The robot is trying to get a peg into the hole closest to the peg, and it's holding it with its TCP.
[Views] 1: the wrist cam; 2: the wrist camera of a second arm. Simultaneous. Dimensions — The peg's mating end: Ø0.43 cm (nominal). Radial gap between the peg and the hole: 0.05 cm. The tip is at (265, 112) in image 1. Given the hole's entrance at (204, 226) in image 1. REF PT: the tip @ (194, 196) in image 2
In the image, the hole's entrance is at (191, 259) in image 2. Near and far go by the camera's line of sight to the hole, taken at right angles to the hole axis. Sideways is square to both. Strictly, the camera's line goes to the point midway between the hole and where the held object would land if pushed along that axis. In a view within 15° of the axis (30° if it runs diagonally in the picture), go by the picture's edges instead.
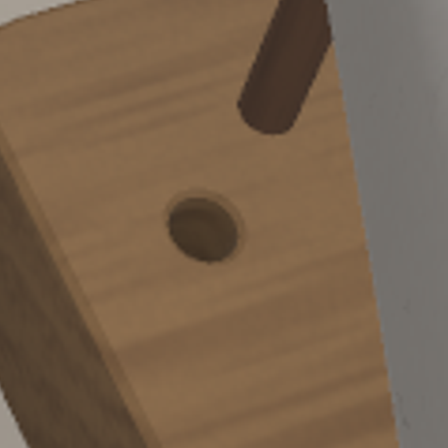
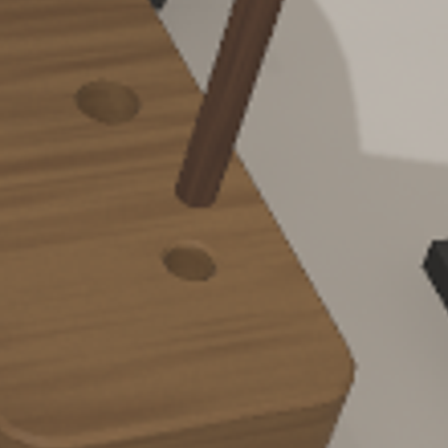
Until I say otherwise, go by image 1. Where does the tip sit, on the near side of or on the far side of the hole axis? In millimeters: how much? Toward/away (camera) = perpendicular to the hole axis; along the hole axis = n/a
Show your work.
Image 1: tip at (265, 112), hole at (204, 226)
Image 2: tip at (194, 196), hole at (191, 259)
Let g be the gap along the axis, d the offset away from image 1's camera, and s the offset to the right in image 1
s ≈ 0.1 mm
In image 1 it looks 9.4 mm out along the axis: 0.51 g + 0.86 d = 9.4
In image 2 it looks 6.2 mm out along the axis: 0.73 g - 0.64 d + 0.23 s = 6.2
Solving: g = 11.9 mm, d = 3.9 mm
=> far side, 3.9 mm

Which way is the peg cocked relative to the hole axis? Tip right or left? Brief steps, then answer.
Tip at (265, 112)
10 mm back along its center line: (297, 40)
If it were straight, that would be at (302, 43)
The difference has a component of 5.9 px left
At about 15.03 px/mm, that's 5.9 / 15.03 = 0.4 mm
Its tail end leans asin(0.4 / 10) = 2° that way, so its tip points right
=> right
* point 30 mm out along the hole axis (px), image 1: (310, 24)
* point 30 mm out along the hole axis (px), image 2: (255, 33)
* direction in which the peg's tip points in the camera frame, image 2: [-0.11, 0.64, 0.76]
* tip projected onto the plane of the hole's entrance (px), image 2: (171, 279)
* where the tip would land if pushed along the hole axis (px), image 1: (226, 188)

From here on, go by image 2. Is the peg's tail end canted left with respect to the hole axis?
no

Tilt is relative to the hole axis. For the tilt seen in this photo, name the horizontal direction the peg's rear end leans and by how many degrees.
Right, 2°

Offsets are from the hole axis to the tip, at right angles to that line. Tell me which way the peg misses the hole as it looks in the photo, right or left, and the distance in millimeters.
Left, 1.4 millimeters
